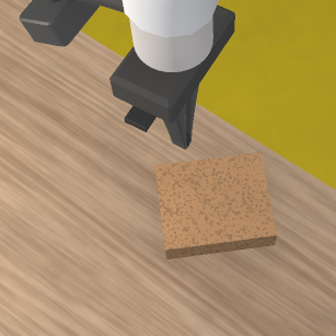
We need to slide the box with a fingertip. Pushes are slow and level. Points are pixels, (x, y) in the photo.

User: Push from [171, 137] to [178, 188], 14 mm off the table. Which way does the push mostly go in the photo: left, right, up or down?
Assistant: down

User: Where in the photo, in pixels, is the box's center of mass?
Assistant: [214, 205]

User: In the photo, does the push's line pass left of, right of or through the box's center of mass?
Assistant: Left of it

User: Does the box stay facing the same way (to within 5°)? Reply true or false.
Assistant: false
